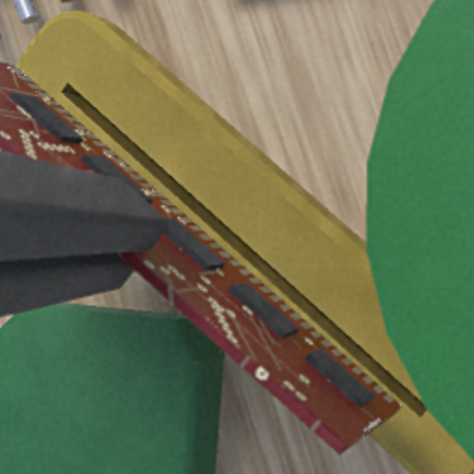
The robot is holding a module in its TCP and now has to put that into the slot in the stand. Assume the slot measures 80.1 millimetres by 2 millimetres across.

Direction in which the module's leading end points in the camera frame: [0.19, 0.03, 0.98]
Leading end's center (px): (198, 233)
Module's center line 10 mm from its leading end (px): (172, 233)

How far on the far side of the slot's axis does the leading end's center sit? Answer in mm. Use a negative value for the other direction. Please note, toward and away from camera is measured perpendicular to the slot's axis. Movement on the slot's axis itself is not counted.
+1.5

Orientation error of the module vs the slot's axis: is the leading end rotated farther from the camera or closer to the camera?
Farther
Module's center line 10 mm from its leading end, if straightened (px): (168, 232)
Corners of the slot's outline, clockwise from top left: (73, 87), (421, 401), (413, 411), (66, 97)
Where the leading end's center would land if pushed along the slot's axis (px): (226, 233)
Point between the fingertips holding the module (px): (123, 234)
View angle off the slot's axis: 24 deg

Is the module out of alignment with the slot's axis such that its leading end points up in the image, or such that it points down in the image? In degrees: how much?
Up, 1 deg
